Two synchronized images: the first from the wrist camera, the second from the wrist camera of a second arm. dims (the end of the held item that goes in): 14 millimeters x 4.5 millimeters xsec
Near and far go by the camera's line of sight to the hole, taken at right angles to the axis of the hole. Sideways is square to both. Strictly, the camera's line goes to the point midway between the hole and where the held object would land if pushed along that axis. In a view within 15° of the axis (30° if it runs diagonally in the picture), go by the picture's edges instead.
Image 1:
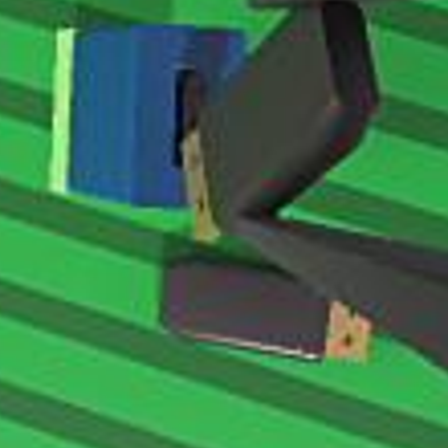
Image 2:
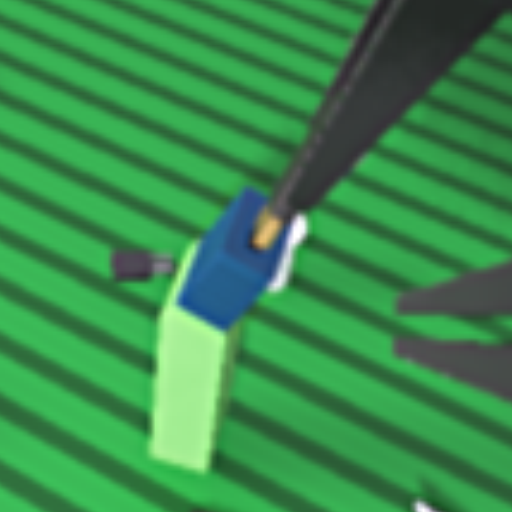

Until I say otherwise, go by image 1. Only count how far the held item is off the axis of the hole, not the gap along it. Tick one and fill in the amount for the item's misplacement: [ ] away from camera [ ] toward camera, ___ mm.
Toward camera, 1.1 mm
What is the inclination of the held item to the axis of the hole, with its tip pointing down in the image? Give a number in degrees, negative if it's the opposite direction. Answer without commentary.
24
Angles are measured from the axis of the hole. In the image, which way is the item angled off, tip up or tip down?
Tip down
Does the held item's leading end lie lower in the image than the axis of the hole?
Yes
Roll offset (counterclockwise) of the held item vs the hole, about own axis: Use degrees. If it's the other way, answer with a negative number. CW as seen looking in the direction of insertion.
0
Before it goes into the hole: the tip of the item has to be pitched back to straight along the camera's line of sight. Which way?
Toward the lens
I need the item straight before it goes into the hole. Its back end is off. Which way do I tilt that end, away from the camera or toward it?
Away from the camera.
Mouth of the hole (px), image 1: (189, 117)
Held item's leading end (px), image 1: (202, 193)
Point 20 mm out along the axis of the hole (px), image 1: (251, 120)
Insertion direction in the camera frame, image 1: [-0.27, 0.02, 0.96]
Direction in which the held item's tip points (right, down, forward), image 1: [-0.23, 0.43, 0.87]
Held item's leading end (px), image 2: (262, 236)
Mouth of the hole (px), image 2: (260, 232)
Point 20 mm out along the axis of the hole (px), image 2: (297, 191)
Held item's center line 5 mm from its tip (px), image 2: (272, 221)
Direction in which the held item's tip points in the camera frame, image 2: [-0.48, 0.77, 0.42]
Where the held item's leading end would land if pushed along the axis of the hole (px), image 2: (245, 255)
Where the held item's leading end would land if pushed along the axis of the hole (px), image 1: (175, 188)
